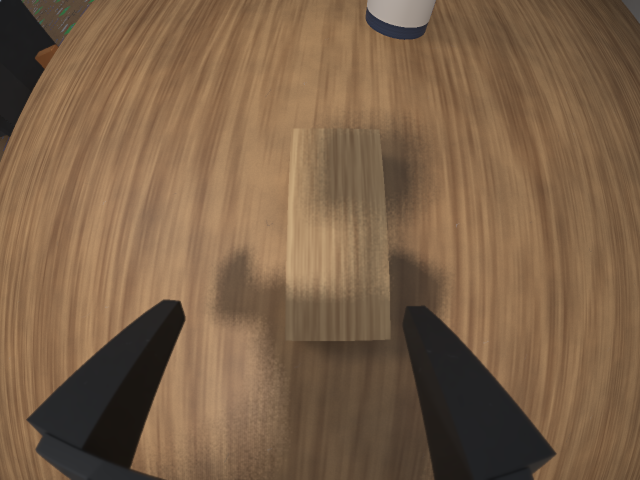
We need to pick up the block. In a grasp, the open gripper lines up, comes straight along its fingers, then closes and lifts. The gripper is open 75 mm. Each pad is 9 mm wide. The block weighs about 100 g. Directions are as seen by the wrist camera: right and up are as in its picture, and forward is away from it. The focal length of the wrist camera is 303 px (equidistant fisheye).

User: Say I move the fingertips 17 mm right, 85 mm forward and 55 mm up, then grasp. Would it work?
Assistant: Yes.

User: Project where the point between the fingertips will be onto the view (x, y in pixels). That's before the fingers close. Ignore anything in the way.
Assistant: [332, 188]

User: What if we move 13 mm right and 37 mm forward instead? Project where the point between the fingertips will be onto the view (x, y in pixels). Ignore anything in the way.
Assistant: [326, 295]

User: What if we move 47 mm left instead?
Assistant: [159, 308]
